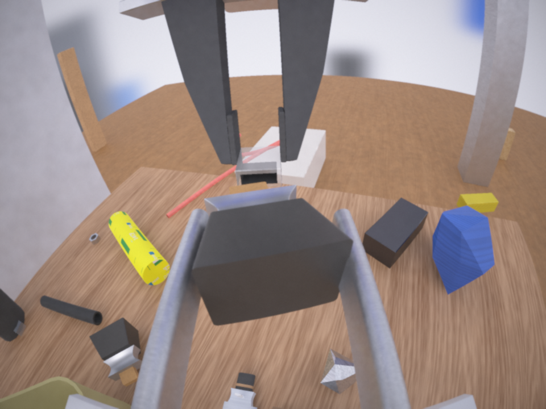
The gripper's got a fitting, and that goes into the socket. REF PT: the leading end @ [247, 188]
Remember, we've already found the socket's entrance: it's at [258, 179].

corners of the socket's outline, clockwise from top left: [240, 174], [277, 172], [277, 183], [241, 185]
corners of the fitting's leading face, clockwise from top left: [229, 186], [264, 181], [265, 190], [231, 195]
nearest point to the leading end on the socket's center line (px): [258, 187]
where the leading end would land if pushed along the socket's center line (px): [248, 180]
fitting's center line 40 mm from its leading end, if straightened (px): [237, 268]
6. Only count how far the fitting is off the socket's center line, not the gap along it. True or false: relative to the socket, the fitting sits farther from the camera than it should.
True
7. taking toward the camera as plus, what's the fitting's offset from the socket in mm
-1.0 mm
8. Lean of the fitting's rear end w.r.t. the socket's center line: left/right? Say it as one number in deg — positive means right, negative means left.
13
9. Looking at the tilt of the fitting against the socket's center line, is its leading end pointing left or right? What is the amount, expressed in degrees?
left, 13 degrees
